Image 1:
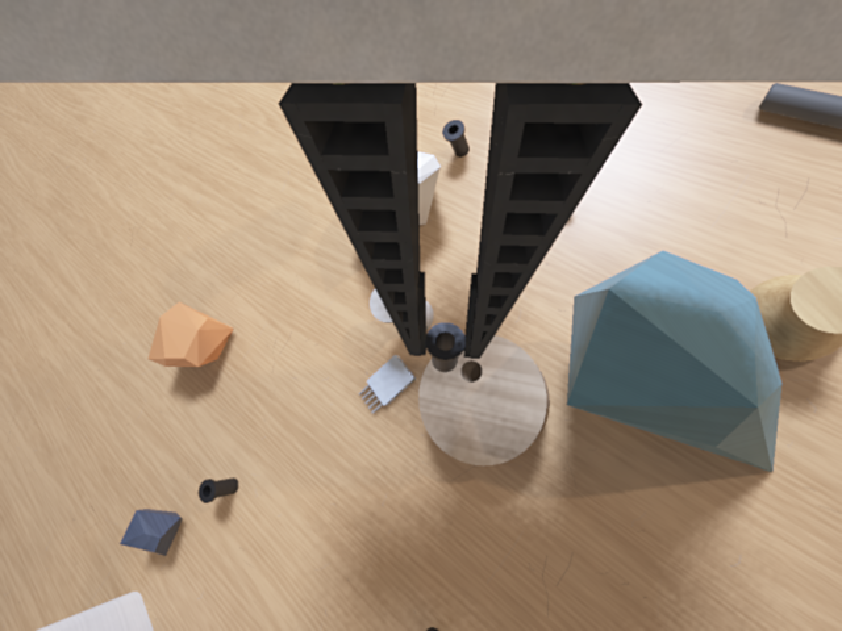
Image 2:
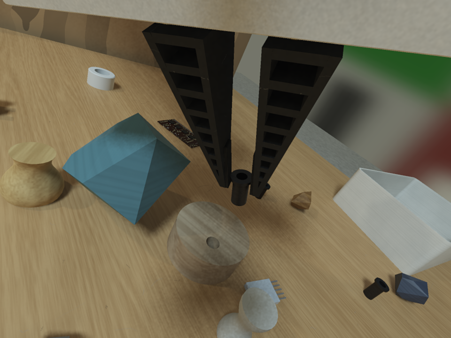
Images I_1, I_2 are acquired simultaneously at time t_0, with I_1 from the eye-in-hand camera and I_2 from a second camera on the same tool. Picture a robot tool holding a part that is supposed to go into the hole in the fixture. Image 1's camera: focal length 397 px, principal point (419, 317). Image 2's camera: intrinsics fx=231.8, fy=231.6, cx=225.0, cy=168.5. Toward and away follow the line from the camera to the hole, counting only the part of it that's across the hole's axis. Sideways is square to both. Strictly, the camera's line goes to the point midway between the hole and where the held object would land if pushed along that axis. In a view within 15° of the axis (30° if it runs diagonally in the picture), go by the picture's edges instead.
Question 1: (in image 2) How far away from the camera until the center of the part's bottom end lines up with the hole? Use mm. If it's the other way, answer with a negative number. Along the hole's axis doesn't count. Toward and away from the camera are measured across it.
0.0

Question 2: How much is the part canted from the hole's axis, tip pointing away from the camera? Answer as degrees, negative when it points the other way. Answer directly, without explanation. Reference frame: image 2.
12.9

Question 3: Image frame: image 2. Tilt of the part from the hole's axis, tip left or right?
right

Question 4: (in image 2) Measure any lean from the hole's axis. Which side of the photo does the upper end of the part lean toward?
The left.
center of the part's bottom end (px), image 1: (444, 359)
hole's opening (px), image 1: (471, 371)
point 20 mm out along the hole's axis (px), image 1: (460, 366)
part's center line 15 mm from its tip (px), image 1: (445, 346)
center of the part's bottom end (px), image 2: (238, 200)
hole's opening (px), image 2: (213, 242)
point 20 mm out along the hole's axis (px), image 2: (223, 225)
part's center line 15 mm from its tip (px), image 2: (241, 182)
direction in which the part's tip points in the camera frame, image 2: [-0.06, 0.79, 0.61]
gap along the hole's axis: 44.6 mm
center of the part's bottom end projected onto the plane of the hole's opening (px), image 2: (212, 242)
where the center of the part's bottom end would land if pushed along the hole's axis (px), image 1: (471, 371)
